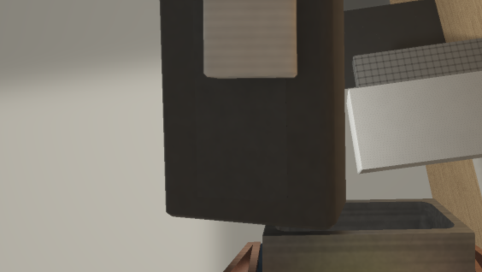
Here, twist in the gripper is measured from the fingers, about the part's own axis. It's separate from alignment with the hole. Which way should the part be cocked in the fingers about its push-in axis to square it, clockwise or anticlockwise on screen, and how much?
anticlockwise, 15°

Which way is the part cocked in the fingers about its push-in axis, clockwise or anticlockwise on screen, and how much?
clockwise, 15°

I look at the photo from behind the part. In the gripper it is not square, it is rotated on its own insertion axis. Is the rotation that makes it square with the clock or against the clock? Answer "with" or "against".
against

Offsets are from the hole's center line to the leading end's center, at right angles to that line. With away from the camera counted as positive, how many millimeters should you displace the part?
2.8 mm

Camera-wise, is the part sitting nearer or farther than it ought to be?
nearer

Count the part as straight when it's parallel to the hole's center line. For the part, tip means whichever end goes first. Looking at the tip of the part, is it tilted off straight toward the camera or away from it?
Away

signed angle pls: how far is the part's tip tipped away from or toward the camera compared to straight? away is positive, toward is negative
+2°

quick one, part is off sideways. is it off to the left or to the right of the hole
to the left

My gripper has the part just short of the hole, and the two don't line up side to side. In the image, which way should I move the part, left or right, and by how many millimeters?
Right, 22.5 mm

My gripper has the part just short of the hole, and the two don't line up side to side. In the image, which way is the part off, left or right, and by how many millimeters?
Left, 22.5 mm

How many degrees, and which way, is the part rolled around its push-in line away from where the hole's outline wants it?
15° clockwise.

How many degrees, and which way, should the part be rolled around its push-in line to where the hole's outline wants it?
15° counterclockwise.
